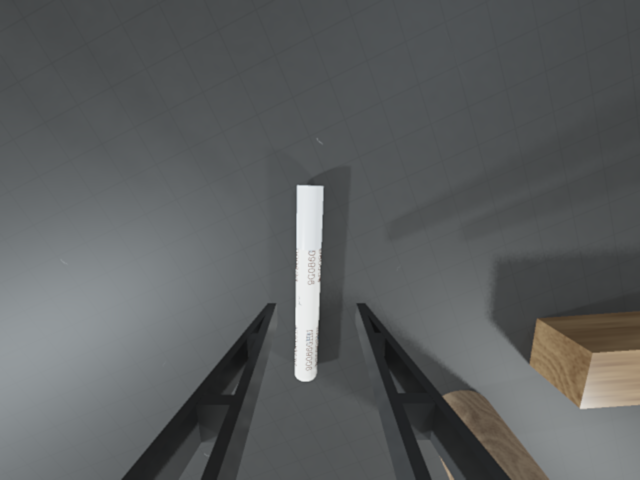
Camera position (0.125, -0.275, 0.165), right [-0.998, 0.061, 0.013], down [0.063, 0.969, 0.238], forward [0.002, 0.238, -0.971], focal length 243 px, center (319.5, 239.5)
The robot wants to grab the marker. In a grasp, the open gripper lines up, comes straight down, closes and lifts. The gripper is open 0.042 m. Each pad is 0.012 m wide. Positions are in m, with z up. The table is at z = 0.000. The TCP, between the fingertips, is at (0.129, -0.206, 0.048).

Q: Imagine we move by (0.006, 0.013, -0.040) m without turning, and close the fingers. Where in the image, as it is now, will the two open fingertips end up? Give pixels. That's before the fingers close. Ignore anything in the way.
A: (279, 299) and (338, 299)

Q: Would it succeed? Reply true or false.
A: true

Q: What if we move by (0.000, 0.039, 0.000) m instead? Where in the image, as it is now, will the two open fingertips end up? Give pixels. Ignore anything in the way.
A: (284, 375) and (357, 374)
